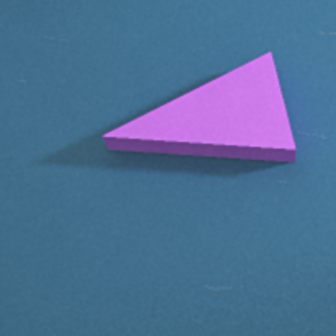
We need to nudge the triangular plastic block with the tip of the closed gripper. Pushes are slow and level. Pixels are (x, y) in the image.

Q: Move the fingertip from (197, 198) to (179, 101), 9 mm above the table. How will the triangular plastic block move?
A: It slides, and turns clockwise by about 45° (seen from above).
